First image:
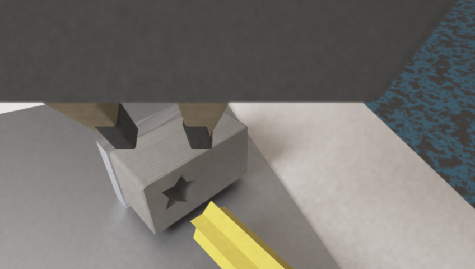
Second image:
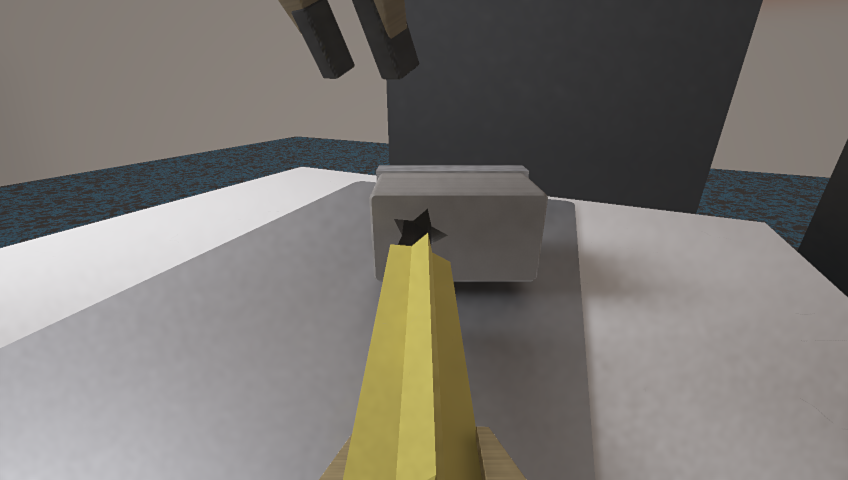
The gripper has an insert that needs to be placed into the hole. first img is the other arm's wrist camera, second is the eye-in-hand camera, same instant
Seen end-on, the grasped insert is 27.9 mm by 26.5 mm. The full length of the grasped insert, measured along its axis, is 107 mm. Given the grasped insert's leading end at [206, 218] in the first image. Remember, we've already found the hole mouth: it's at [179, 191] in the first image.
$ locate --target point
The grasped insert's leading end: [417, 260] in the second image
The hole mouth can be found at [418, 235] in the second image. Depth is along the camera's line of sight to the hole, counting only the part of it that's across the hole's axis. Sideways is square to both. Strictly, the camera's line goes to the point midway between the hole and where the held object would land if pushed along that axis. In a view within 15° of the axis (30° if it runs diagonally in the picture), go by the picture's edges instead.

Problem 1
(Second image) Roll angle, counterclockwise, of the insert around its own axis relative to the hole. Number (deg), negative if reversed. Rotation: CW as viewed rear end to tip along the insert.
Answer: 0
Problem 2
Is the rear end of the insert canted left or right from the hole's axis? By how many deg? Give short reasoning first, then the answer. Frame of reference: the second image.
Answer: Tip at [417, 260]
50 mm back along its center line: [415, 331]
If it were straight, that would be at [415, 331]
The difference has a component of 0.0 px right
At about 3.1 px/mm, that's 0.0 / 3.1 = 0.0 mm
Its rear end leans asin(0.0 / 50) = 0° that way
So: 0°
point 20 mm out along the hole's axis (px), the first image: [196, 208]
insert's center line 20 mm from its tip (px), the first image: [226, 238]
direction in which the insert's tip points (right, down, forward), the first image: [-0.67, -0.46, 0.58]
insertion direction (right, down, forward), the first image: [-0.67, -0.47, 0.57]
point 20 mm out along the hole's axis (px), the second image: [417, 251]
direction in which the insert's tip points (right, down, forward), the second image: [0.00, -0.39, 0.92]
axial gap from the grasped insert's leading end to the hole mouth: 29.7 mm
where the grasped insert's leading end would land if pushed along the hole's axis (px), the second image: [418, 235]
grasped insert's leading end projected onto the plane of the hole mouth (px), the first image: [179, 191]
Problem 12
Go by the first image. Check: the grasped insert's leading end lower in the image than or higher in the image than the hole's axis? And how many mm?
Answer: 0.0 mm
